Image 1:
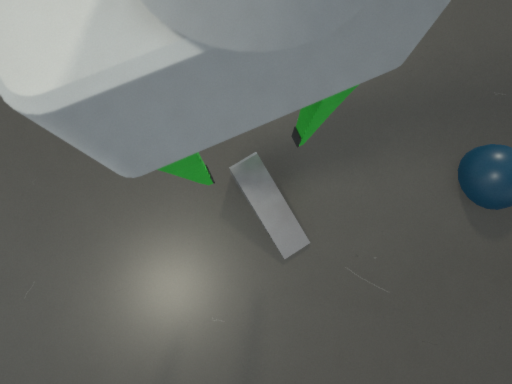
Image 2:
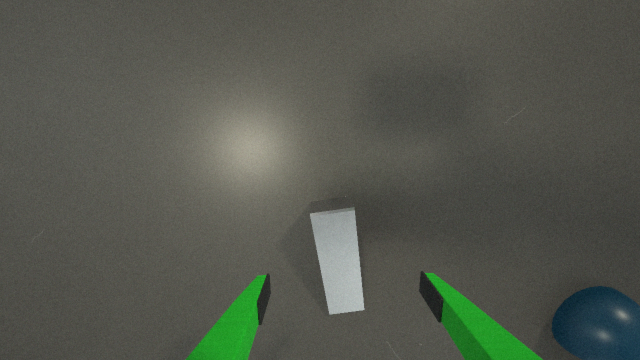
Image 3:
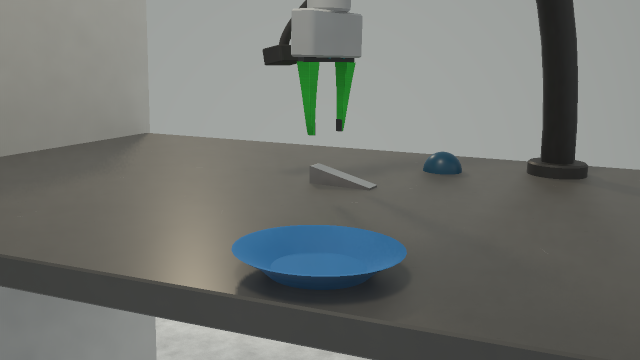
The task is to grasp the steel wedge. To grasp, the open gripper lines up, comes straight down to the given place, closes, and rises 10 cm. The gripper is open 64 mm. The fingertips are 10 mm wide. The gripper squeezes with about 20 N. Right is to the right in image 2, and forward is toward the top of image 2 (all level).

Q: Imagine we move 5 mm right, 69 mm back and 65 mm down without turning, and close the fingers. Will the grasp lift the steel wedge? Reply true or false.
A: false
